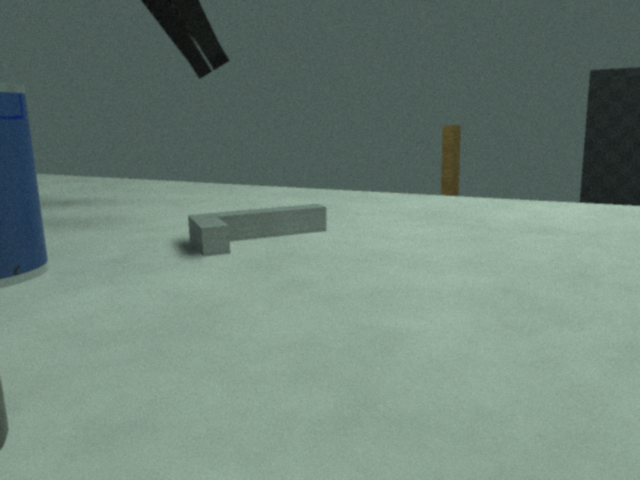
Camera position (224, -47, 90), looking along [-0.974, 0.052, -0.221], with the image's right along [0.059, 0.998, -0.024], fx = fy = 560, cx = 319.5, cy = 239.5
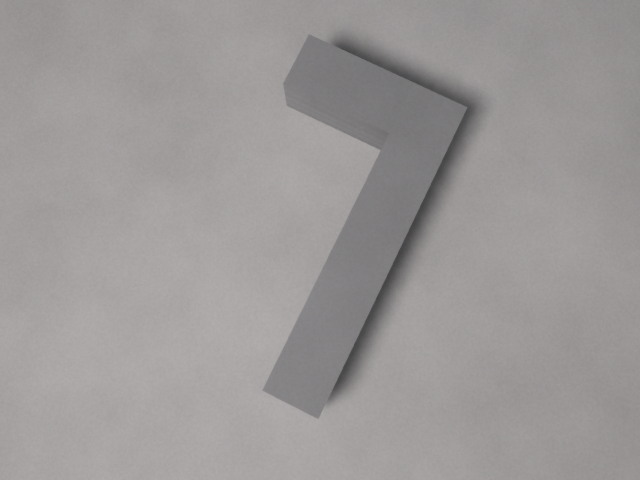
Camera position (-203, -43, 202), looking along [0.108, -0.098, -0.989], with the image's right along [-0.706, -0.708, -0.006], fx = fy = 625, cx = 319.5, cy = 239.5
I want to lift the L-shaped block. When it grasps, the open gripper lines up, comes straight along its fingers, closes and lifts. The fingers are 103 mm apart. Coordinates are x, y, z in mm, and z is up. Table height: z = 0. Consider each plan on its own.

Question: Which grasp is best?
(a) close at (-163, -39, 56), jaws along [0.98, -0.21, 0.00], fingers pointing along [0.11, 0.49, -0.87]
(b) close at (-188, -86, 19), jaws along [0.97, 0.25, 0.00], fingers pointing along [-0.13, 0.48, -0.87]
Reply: (b)

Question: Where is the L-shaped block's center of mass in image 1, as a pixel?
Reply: (247, 226)

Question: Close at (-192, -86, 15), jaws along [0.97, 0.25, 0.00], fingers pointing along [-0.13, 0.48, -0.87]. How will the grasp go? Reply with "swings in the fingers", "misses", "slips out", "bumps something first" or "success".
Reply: success

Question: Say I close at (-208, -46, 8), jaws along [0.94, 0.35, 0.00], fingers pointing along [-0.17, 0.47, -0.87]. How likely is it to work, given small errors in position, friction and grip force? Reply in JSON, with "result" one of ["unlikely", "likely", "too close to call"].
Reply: {"result": "likely"}

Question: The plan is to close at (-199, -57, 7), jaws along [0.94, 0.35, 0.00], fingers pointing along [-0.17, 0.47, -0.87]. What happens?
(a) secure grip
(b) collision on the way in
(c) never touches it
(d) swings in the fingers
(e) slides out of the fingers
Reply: a

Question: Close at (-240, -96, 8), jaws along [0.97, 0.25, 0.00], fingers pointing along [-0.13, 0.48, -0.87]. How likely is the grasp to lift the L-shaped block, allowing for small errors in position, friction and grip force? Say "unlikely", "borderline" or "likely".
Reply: unlikely

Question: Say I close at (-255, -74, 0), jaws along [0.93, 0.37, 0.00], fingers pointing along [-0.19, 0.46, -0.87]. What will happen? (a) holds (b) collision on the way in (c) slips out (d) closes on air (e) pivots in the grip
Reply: b
